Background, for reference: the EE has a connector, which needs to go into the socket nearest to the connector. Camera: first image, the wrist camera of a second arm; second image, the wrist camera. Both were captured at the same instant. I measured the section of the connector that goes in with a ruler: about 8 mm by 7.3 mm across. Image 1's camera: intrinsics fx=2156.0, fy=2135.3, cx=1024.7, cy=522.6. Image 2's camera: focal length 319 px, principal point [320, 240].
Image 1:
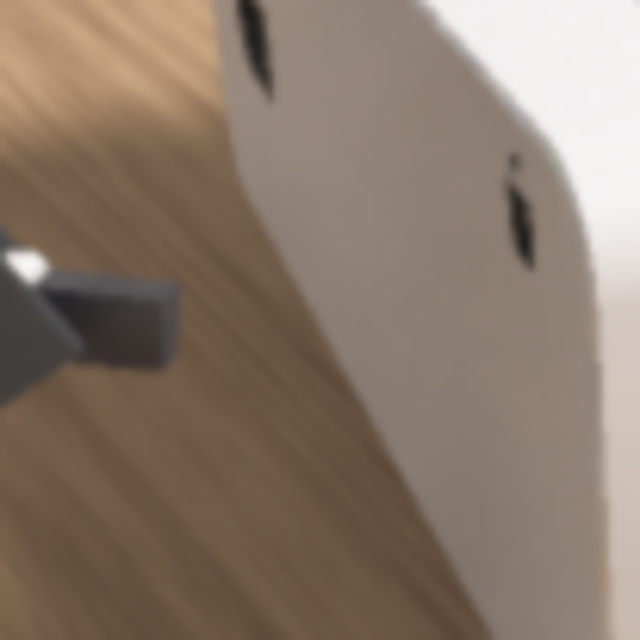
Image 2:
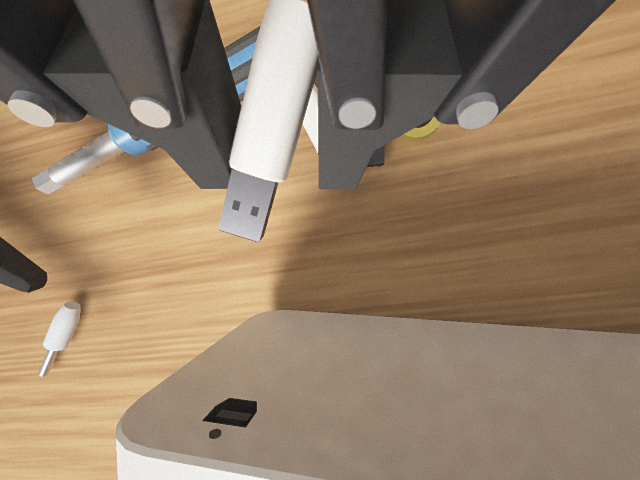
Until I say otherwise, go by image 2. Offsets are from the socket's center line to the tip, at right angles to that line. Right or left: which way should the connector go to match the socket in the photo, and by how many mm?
Left, 2.2 mm
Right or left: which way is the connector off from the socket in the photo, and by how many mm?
Right, 2.2 mm
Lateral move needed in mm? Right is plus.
-2.2 mm
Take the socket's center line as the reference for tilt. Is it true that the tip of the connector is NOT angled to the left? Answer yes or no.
no
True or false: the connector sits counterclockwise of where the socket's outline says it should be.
True.
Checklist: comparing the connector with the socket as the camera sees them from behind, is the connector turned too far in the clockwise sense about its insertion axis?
No
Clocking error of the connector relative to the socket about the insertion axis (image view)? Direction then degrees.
CCW 12 deg
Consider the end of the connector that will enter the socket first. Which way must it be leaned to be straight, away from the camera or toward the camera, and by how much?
Toward the camera, 16°
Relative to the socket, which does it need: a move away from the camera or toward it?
toward
